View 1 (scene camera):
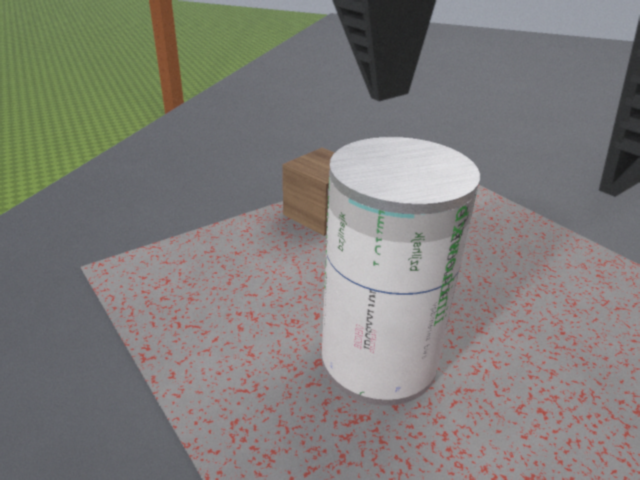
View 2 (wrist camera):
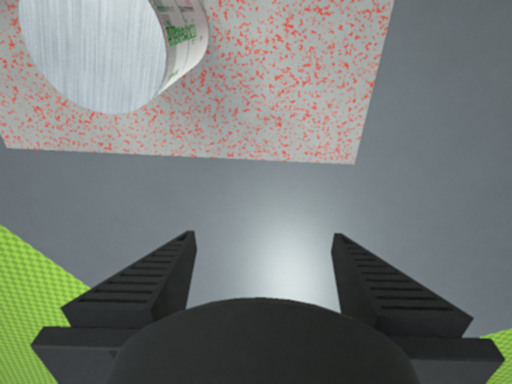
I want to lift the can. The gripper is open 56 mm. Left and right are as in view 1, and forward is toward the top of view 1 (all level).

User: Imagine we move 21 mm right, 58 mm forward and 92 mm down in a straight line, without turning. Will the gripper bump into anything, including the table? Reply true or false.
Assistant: true
